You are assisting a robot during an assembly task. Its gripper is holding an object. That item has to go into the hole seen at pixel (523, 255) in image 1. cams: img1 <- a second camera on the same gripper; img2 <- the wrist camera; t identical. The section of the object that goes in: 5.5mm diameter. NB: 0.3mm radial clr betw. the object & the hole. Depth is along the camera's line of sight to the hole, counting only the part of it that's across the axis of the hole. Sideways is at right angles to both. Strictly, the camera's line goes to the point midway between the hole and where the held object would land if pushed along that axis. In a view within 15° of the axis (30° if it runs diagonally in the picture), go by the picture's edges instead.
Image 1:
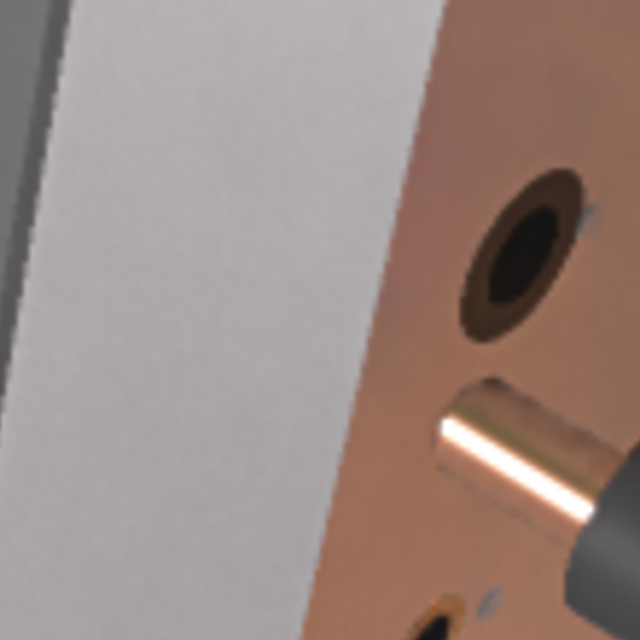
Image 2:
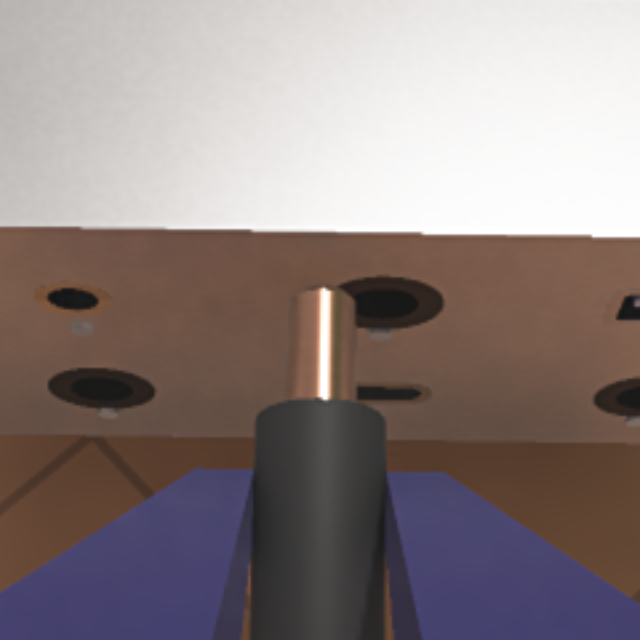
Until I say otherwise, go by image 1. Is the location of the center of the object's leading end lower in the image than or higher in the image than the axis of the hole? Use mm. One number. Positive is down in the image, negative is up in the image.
8.8
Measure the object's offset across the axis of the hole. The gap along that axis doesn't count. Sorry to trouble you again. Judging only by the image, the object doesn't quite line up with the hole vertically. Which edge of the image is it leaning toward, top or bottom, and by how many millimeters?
Bottom, 8.8 mm
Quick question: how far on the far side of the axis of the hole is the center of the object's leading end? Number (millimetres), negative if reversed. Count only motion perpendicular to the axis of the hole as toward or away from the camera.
-2.9
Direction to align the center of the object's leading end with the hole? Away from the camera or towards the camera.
Away
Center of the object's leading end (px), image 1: [458, 416]
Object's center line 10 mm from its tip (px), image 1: [611, 511]
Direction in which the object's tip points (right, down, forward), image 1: [-0.84, -0.40, 0.38]
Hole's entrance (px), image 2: [383, 303]
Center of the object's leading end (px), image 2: [322, 295]
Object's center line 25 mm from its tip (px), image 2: [318, 594]
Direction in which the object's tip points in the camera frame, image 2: [0.01, -0.95, 0.30]
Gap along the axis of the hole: 3.0 mm
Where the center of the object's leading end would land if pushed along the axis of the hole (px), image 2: [322, 261]
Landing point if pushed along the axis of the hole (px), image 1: [413, 389]
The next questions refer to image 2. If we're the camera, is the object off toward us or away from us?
toward us
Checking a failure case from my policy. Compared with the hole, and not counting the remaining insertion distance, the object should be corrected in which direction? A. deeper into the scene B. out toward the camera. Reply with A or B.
A
